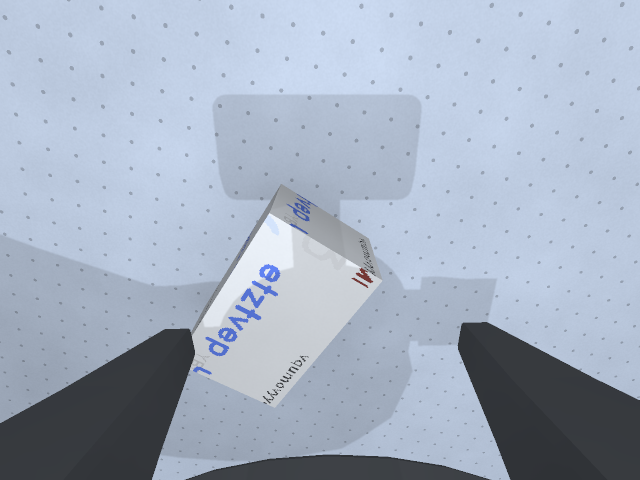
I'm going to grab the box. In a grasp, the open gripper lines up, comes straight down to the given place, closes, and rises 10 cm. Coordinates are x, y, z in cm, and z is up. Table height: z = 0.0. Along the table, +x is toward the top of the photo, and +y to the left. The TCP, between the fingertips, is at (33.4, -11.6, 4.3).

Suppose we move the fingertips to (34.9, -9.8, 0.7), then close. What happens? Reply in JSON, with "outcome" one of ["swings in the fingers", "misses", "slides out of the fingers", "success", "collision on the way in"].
{"outcome": "success"}
